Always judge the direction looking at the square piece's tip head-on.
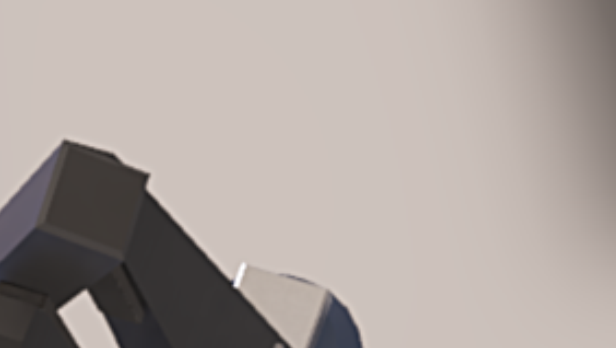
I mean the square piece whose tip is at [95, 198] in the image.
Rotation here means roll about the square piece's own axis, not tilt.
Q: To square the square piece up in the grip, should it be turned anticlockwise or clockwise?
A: Clockwise
